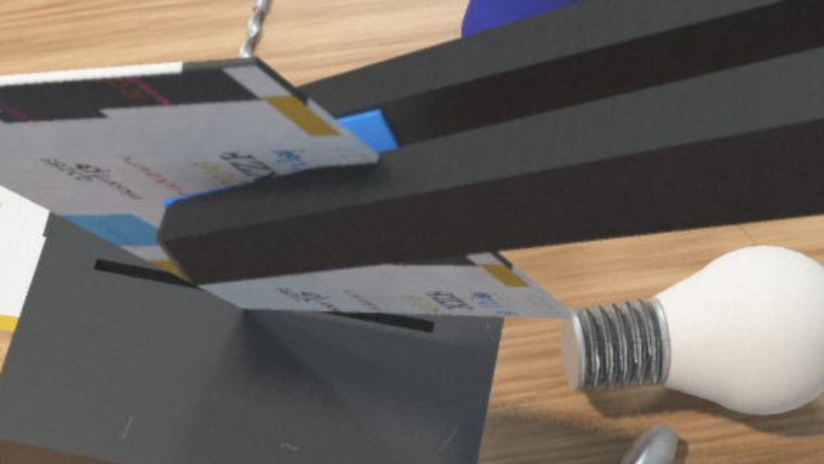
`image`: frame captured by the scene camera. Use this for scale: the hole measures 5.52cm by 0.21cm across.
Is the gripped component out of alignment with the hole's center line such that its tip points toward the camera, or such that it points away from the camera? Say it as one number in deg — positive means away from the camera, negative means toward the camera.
9

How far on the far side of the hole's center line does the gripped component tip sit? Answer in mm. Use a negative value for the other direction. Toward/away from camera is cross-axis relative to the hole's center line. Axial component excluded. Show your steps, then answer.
Tip at [396, 310], hole at [261, 295]
Gap along the axis ≈ 11.3 mm
Pushed straight in, it lands at [394, 343]
Its miss has a component of 51.7 px toward the camera
Scale that way ≈ 5.72 px/mm
Offset = 51.7 / 5.72 = 9.0 mm
Final answer: -9.0

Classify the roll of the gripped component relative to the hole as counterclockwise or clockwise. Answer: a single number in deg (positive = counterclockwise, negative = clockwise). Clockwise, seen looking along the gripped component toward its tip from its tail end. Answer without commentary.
0

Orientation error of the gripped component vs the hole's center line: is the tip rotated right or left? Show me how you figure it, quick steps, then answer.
Tip at [396, 310]
50 mm back along its center line: [217, 200]
If it were straight, that would be at [411, 115]
The difference has a component of 196.6 px left
At about 8.57 px/mm, that's 196.6 / 8.57 = 22.9 mm
Its tail end leans asin(22.9 / 50) = 27° that way, so its tip points right
Final answer: Right

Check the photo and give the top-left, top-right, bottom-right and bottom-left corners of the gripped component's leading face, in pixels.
[250, 303], [563, 312], [562, 318], [250, 309]

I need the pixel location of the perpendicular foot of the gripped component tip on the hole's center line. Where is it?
[257, 260]
